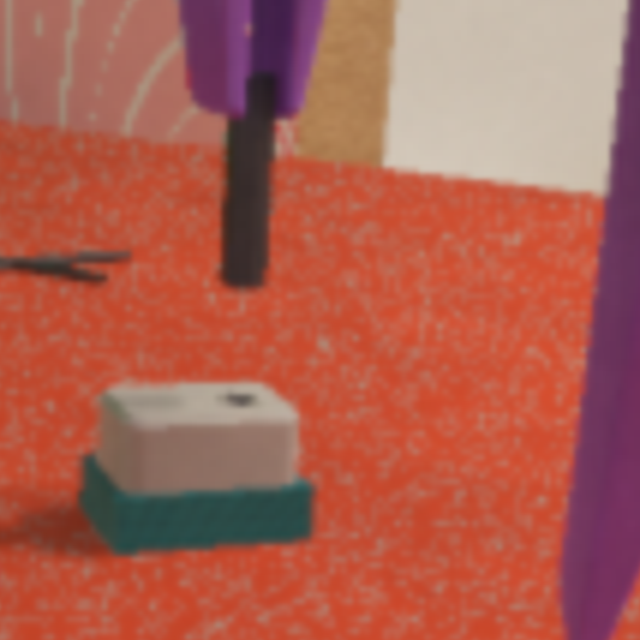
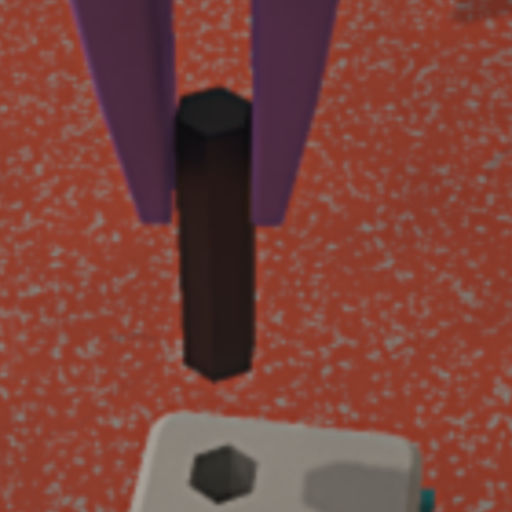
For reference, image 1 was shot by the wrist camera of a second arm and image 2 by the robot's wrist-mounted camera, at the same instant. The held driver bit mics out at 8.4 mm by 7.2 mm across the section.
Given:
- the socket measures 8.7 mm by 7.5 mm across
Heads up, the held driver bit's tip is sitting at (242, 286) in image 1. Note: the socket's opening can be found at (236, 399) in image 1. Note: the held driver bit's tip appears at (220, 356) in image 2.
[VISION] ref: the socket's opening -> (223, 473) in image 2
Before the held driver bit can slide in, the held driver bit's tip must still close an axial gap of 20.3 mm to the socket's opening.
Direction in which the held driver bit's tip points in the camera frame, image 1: [-0.07, 0.93, 0.36]
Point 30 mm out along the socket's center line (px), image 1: (245, 229)
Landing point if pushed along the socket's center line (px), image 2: (223, 473)
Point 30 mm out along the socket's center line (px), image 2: (218, 296)
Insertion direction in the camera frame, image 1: [-0.07, 0.93, 0.36]
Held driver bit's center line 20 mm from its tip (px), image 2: (217, 225)
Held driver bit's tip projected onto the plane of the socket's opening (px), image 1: (236, 399)
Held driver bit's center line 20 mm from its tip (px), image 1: (248, 167)
